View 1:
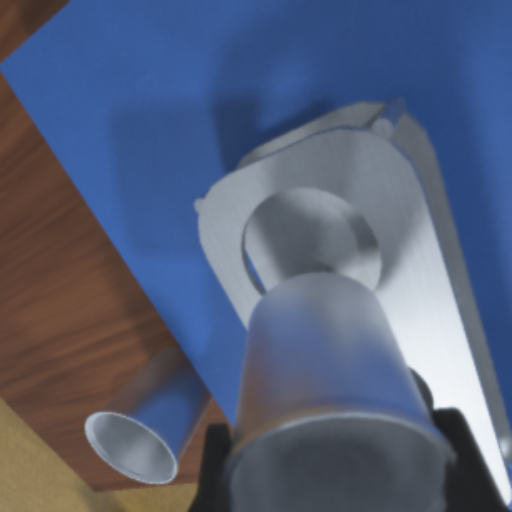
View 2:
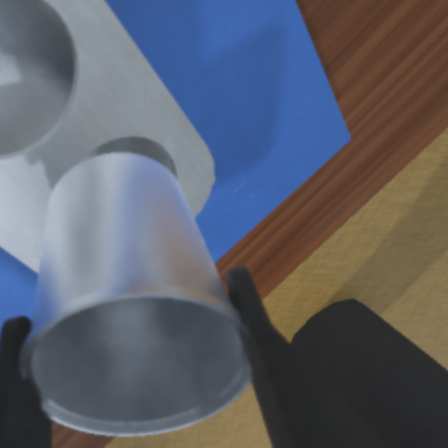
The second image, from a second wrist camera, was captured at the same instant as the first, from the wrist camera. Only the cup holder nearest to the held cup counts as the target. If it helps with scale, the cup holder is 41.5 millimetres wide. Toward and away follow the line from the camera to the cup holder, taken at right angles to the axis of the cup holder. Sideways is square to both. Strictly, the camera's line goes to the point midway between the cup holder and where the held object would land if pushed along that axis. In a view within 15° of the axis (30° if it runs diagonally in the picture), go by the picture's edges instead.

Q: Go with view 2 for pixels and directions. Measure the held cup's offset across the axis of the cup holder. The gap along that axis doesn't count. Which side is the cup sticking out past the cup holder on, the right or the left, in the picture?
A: left
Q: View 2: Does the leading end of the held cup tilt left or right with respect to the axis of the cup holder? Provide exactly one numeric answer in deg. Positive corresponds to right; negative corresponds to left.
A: +20
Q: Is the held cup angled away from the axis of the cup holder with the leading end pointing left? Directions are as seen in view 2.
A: No
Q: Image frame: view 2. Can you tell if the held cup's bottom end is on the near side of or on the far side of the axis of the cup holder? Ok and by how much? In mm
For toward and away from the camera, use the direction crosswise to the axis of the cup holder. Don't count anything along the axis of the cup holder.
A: Near side, 12.9 mm
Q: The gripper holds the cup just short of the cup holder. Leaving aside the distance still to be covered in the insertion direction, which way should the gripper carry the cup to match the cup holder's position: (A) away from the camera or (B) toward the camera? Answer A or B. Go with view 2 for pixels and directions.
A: A
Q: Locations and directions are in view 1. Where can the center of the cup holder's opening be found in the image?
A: [308, 261]
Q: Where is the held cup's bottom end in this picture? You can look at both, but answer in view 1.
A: [315, 333]
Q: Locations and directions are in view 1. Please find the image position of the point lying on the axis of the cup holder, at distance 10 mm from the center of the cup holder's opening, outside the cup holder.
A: [297, 278]
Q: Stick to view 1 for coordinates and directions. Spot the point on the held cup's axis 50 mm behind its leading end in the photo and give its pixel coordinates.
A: [335, 480]
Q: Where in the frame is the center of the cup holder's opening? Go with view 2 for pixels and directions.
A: [119, 200]
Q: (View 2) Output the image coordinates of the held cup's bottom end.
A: [115, 213]
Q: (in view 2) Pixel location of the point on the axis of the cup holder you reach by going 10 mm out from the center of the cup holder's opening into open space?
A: [133, 215]
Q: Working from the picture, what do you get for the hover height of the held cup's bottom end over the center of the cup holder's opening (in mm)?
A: 18.9 mm
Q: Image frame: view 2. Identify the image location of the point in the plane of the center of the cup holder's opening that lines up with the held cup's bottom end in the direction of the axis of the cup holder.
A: [88, 183]
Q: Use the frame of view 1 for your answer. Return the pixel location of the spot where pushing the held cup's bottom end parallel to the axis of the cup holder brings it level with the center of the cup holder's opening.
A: [334, 297]
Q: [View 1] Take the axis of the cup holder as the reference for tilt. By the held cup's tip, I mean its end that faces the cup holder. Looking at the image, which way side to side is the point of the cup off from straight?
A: Left
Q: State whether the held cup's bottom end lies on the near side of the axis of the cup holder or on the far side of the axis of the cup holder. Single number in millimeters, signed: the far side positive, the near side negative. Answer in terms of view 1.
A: +6.1
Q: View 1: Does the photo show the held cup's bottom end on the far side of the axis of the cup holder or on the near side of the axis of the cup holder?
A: Far side
